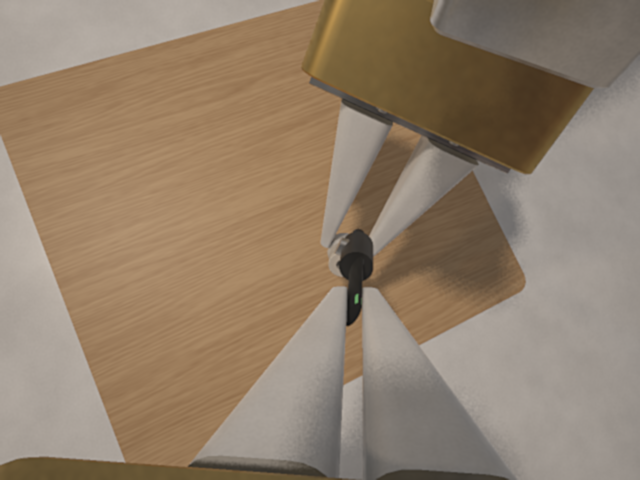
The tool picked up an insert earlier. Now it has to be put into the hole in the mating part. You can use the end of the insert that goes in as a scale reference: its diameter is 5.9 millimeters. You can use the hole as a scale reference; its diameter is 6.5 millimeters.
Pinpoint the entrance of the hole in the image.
(342,265)

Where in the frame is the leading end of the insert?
(358,234)

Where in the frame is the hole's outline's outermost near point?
(342,259)

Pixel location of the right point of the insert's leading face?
(364,234)

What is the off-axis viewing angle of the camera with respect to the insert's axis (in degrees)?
24°

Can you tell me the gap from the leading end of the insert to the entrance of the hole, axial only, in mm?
20.1 mm

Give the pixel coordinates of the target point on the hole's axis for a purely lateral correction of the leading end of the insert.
(340,284)

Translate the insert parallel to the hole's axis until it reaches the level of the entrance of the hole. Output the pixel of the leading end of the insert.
(358,217)

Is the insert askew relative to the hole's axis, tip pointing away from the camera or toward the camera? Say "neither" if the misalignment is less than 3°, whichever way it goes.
neither

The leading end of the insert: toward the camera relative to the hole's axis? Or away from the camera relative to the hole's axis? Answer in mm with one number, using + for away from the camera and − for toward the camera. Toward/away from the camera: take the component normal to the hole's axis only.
-27.4

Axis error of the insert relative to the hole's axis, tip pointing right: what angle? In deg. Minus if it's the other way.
1
